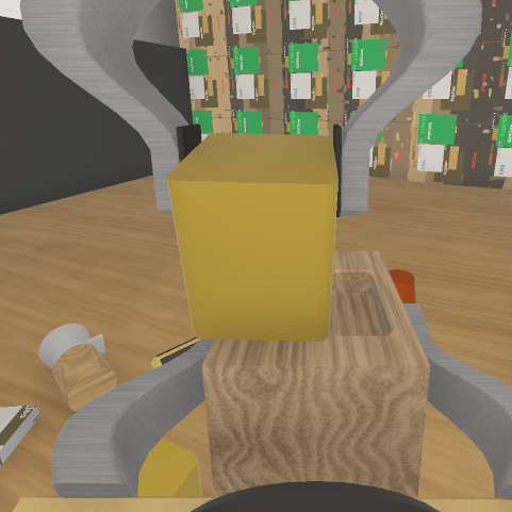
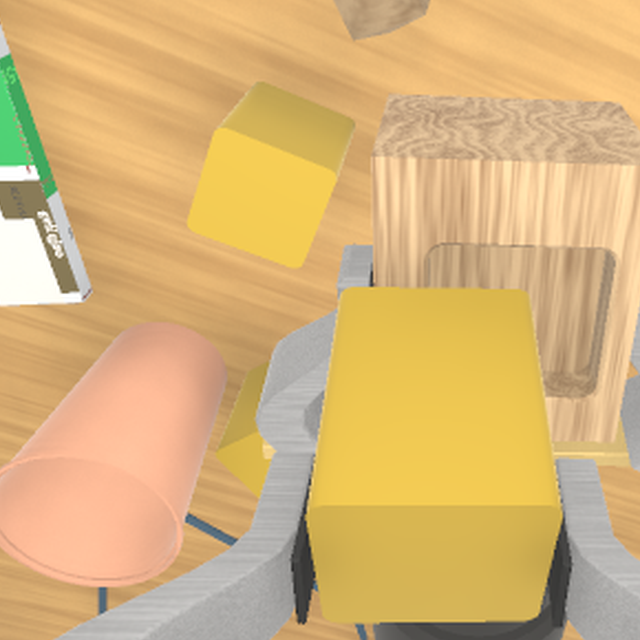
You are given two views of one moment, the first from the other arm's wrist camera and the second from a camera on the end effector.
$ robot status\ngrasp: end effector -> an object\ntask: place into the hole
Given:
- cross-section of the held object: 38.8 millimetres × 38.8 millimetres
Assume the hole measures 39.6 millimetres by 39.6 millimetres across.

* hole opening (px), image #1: [323, 297]
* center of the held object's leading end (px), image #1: [268, 292]
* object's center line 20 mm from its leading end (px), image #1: [266, 240]
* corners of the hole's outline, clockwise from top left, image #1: [272, 270], [372, 270], [393, 334], [255, 333]
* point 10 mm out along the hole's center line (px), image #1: [323, 270]
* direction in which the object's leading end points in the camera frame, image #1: [-0.02, 0.90, 0.43]
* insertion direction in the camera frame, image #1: [0.00, 0.97, 0.24]
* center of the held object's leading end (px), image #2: [434, 354]
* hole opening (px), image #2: [516, 328]
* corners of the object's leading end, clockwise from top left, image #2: [338, 286], [532, 289], [515, 410], [349, 410]
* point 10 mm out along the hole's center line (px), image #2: [520, 355]
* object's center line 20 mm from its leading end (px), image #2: [433, 430]
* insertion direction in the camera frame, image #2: [-0.01, -0.46, 0.89]
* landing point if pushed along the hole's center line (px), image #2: [434, 342]
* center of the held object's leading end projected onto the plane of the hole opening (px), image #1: [269, 303]
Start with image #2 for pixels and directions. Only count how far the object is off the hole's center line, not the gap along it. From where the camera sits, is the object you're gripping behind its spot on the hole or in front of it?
Behind
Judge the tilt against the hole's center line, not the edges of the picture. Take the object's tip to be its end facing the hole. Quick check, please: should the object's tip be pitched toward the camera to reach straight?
No
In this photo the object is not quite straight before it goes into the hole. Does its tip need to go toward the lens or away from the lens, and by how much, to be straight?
Away from the lens, 11°
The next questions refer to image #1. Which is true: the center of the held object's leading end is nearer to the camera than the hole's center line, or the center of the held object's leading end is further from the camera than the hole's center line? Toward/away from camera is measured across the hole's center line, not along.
nearer
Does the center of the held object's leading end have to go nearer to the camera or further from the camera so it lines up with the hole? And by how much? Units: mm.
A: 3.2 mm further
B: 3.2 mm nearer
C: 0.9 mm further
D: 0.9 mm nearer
A
